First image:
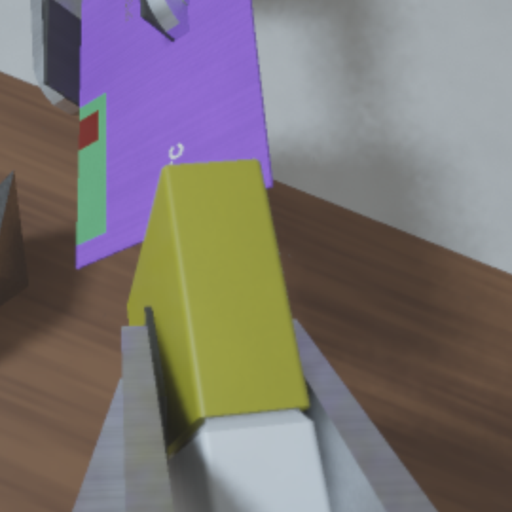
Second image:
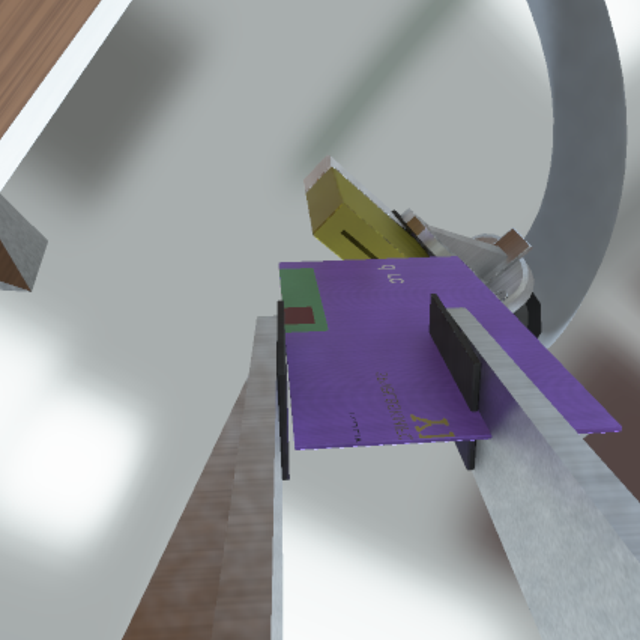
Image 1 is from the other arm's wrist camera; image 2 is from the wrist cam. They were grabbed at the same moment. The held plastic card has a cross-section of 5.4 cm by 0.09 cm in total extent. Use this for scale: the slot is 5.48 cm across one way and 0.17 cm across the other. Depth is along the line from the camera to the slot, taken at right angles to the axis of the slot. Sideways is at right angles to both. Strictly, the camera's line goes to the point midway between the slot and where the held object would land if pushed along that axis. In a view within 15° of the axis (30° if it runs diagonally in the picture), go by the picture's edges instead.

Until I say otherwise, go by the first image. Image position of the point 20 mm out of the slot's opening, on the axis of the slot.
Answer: [164, 152]

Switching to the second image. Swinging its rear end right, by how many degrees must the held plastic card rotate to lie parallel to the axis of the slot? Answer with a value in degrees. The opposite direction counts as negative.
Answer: -3.5

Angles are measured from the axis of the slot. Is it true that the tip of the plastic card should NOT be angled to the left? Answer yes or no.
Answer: yes

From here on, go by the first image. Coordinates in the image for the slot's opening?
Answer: [179, 247]

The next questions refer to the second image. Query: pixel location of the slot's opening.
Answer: [401, 281]

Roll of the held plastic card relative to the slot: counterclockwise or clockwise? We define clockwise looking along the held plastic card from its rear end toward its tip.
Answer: counterclockwise

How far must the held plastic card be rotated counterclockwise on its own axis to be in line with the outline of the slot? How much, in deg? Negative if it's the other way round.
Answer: -42.9

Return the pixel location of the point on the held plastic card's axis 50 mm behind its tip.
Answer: [408, 337]

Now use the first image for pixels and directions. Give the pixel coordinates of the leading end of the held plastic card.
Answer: [164, 231]

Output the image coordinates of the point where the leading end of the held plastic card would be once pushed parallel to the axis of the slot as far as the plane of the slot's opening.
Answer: [172, 281]

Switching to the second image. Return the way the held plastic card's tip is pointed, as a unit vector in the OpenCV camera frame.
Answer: [-0.08, -0.30, 0.95]

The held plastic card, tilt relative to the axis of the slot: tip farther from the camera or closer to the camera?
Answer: farther

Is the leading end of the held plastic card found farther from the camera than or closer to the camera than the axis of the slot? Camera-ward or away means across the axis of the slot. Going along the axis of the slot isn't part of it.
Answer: closer

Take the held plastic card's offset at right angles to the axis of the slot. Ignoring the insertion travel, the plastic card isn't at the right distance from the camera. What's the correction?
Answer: Move it farther from the camera.

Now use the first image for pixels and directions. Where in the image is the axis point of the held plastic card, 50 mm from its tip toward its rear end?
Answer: [157, 49]

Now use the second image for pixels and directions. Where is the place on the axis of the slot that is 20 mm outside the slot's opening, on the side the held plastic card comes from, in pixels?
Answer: [415, 314]

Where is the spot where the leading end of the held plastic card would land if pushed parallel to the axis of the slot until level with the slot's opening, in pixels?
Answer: [363, 244]

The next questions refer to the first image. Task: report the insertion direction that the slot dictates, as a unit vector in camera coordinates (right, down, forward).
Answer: [0.11, 0.92, -0.38]

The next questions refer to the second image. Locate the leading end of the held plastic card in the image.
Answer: [368, 260]

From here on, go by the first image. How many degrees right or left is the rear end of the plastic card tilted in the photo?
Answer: 5.2° right.

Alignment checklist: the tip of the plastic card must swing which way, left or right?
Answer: right

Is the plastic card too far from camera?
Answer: Yes

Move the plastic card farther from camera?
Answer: No
